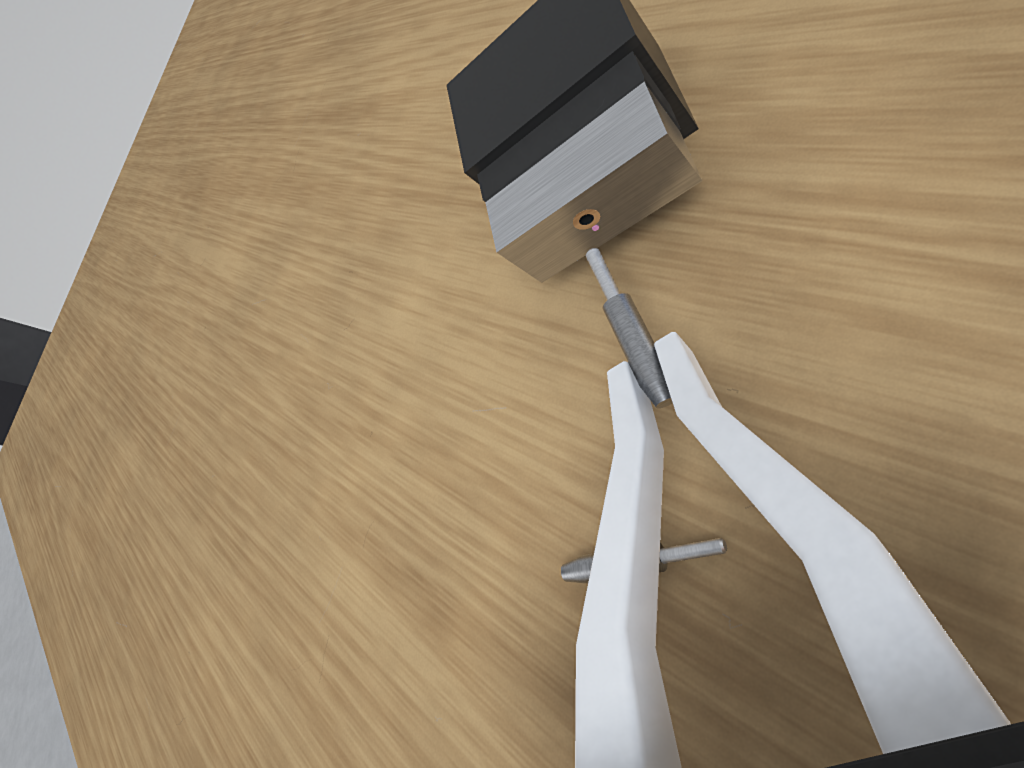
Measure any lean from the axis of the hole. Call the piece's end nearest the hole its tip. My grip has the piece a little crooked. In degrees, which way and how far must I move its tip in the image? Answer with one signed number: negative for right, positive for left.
-7°
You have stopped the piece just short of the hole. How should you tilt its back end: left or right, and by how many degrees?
Left, 7°
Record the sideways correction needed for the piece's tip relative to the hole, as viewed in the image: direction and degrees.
Right, 7°
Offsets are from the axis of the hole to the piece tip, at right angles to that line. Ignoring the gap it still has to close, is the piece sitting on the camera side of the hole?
Yes
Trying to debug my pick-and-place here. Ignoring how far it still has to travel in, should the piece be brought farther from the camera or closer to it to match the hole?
Farther
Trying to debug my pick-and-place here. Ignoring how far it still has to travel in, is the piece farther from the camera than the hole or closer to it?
Closer
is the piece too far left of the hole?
yes
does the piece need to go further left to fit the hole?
no
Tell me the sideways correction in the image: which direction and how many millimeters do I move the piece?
Right, 1.4 mm
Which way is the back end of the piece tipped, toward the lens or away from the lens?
Away from the lens
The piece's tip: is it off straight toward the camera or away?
Toward, by 4°.
